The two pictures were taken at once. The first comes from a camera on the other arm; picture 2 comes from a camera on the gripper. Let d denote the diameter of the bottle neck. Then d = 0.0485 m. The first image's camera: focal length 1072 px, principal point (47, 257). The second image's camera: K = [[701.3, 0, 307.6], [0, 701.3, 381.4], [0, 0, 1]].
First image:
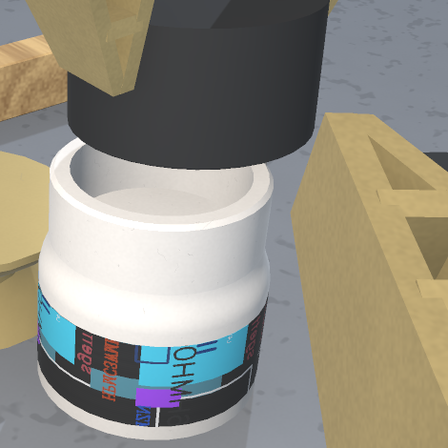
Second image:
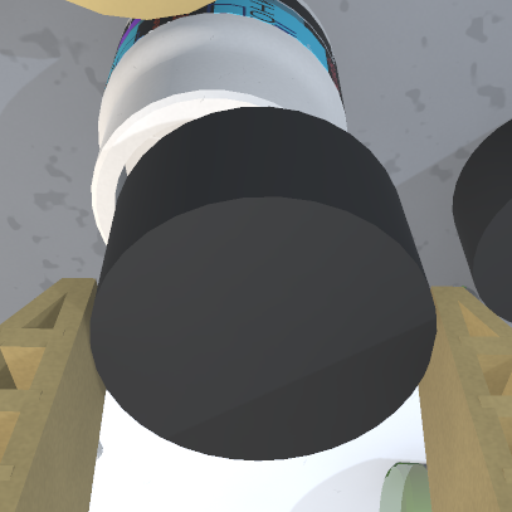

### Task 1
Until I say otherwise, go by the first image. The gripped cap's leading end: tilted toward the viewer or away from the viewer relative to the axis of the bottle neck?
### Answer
toward

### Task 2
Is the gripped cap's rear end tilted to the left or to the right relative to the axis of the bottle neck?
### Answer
left

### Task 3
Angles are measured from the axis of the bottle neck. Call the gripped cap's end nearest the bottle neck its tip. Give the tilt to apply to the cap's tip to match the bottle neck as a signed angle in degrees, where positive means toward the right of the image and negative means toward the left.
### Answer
-2°

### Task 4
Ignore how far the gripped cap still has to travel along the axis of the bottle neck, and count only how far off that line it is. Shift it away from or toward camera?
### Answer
Toward

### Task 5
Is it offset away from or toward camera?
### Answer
Away

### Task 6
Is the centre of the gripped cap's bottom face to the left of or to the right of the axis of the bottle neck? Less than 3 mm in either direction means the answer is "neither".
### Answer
right

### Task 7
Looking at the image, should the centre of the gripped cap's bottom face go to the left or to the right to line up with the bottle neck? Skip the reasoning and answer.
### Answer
left
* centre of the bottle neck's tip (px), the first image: (161, 169)
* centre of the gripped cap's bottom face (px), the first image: (189, 119)
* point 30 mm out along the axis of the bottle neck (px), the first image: (171, 37)
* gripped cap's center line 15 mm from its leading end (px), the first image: (193, 52)
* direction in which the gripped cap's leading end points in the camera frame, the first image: [0.01, 0.87, 0.49]
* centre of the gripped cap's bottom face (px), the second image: (261, 248)
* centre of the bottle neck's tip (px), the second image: (221, 216)
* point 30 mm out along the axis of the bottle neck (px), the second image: (216, 324)
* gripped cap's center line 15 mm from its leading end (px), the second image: (263, 298)
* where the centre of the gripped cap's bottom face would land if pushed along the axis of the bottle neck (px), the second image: (260, 217)
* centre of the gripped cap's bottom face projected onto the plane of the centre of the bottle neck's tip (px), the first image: (185, 159)
